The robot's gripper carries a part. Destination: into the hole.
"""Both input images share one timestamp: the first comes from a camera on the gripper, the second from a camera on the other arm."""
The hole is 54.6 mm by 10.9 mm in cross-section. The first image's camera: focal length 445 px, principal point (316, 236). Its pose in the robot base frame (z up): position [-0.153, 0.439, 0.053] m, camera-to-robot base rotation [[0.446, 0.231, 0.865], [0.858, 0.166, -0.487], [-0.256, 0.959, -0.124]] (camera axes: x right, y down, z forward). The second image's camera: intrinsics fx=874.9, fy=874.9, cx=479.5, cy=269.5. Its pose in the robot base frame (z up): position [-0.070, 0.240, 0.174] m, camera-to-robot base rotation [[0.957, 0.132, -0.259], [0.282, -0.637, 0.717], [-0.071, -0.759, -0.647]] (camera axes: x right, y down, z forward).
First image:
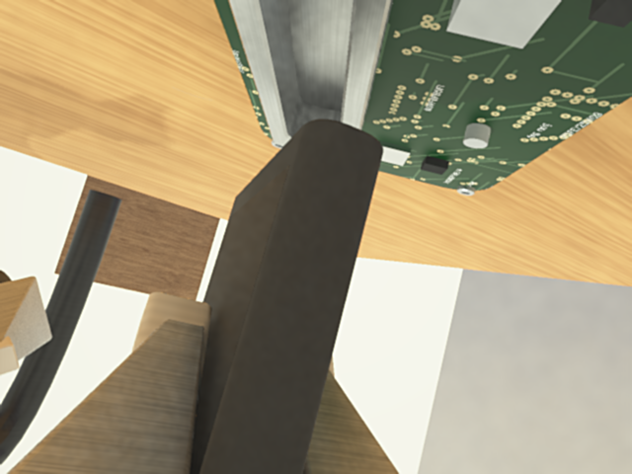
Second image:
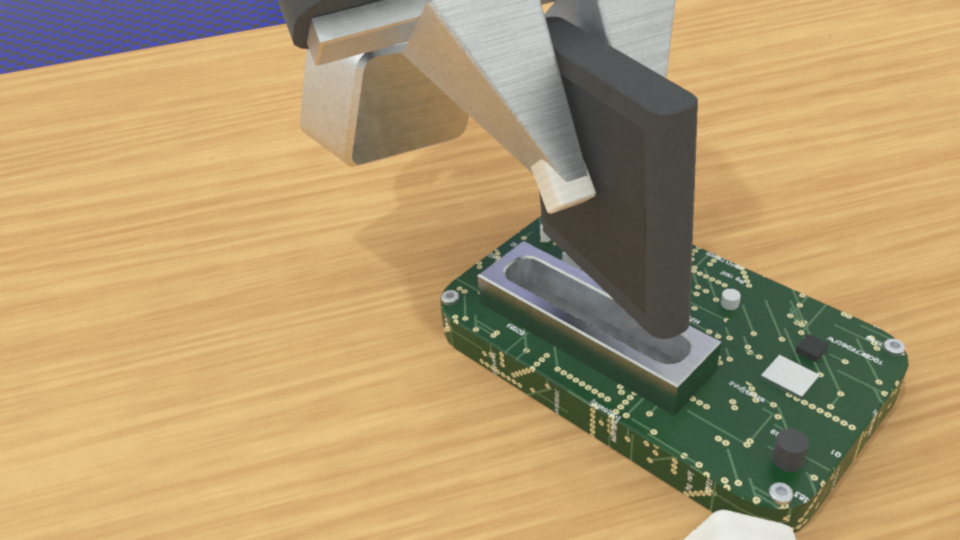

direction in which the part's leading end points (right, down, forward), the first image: [0.26, -0.95, 0.19]
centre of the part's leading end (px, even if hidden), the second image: (609, 273)

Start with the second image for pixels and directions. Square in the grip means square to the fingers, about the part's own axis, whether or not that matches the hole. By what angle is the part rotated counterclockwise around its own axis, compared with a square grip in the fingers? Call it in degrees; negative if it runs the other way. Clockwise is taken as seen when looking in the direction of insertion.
1
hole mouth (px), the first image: (308, 90)
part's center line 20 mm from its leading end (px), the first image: (253, 299)

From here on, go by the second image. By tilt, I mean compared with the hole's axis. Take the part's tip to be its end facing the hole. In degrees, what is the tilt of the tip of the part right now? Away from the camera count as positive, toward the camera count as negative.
-2°

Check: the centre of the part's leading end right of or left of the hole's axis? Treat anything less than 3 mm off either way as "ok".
right

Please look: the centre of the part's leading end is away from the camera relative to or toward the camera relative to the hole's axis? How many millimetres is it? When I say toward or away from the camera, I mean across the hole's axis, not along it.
2.9 mm toward

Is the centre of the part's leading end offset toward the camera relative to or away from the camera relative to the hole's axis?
toward
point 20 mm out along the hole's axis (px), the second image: (593, 244)
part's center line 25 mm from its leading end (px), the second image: (606, 185)

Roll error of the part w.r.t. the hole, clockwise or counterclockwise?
clockwise
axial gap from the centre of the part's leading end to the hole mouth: 13.5 mm
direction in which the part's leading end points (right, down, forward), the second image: [0.12, 0.78, 0.61]

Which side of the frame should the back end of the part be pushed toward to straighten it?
Right
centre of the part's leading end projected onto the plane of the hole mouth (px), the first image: (309, 103)
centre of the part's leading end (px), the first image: (288, 180)
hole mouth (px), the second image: (592, 305)
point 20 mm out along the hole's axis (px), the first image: (274, 212)
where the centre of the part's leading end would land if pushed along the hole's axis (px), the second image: (608, 314)

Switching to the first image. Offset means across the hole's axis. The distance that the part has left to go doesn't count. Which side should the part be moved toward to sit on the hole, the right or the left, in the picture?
left

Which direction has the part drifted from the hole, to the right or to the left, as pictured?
It has drifted to the right.
